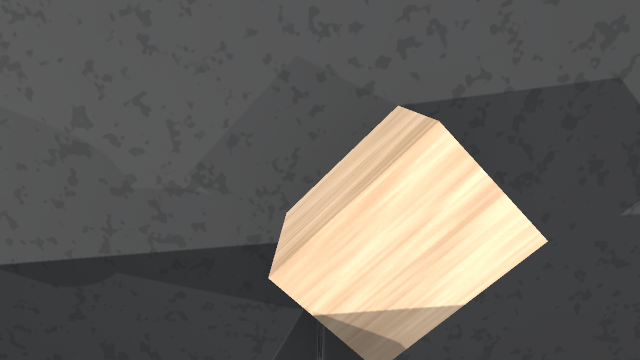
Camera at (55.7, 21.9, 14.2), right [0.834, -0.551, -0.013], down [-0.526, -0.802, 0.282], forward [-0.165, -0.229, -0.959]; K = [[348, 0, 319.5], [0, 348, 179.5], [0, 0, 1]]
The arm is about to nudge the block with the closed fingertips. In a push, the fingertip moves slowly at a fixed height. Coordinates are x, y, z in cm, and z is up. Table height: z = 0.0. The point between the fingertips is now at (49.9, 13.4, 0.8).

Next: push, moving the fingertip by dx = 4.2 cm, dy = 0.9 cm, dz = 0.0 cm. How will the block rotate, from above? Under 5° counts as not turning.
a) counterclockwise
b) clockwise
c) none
a

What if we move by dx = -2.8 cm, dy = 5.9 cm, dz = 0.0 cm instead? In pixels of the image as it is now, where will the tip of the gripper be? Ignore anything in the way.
(190, 248)
